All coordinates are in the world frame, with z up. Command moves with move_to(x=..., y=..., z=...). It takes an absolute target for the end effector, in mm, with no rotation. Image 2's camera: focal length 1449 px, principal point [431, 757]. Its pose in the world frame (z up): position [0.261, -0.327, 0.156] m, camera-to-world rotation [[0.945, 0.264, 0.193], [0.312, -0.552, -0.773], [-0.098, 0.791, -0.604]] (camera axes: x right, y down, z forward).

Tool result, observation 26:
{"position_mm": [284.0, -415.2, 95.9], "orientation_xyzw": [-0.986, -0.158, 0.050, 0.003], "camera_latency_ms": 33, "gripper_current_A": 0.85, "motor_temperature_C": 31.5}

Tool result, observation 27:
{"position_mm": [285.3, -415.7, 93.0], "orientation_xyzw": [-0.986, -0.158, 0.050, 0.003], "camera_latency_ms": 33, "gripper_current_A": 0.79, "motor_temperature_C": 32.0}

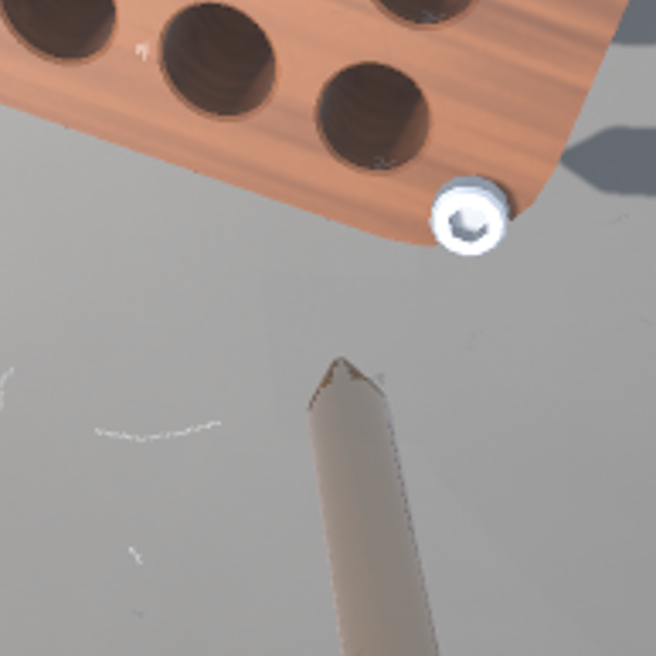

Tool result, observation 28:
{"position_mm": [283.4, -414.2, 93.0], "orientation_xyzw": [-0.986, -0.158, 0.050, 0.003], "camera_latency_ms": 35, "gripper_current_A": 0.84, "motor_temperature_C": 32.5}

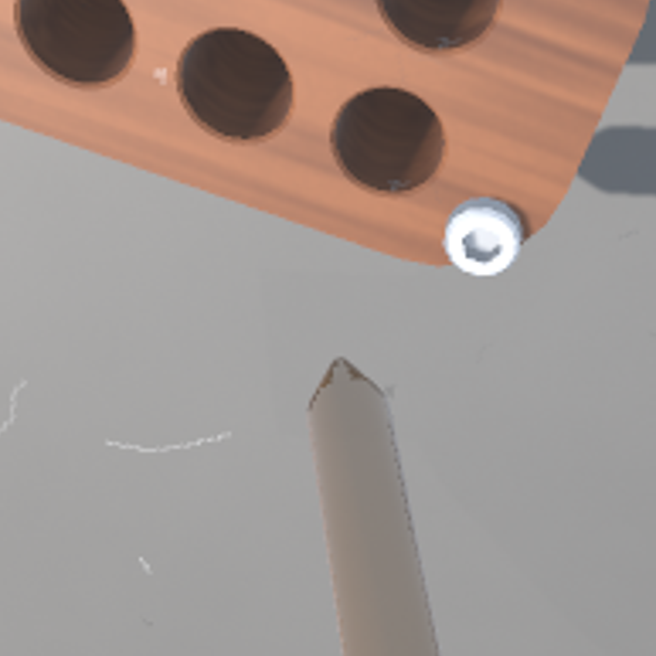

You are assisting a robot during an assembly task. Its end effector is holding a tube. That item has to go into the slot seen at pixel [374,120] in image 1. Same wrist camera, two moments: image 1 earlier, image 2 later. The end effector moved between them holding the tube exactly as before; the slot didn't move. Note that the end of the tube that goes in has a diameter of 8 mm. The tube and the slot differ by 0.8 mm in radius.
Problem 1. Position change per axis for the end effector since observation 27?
[-1.9, 1.5, 0.0]

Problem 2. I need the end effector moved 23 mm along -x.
move_to(x=260.4, y=-414.2, z=93.0)
